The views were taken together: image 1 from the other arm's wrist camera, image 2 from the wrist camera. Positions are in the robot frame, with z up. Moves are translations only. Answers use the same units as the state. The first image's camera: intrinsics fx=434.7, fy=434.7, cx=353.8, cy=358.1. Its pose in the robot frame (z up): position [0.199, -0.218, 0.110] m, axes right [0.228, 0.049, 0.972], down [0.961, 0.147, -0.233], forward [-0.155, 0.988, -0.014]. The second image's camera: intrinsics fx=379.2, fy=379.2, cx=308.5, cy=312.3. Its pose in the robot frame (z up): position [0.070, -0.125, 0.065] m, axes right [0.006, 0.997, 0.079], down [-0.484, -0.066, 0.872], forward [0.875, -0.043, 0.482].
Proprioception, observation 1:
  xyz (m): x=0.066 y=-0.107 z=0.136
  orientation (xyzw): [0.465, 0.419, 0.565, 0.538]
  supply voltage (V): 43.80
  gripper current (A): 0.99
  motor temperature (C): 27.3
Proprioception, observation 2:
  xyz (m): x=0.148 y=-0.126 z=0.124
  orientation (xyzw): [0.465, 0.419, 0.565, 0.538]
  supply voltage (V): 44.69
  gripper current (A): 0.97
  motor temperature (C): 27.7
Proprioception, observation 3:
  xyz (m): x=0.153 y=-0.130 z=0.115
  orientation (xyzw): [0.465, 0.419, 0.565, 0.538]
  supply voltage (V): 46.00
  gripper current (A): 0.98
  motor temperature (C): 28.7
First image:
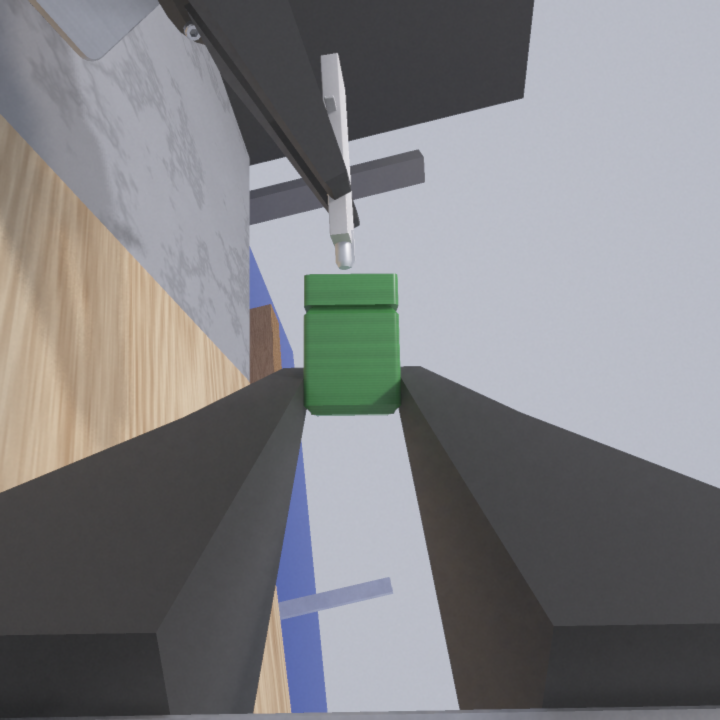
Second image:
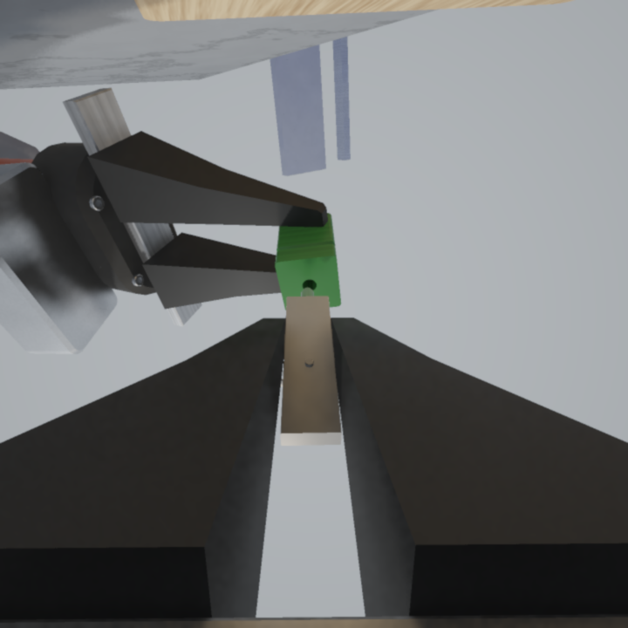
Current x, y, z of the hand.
x=0.153 y=-0.130 z=0.115

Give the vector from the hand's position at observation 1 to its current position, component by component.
x=0.087 y=-0.023 z=-0.021

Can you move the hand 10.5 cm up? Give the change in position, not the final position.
x=0.000 y=0.000 z=0.105
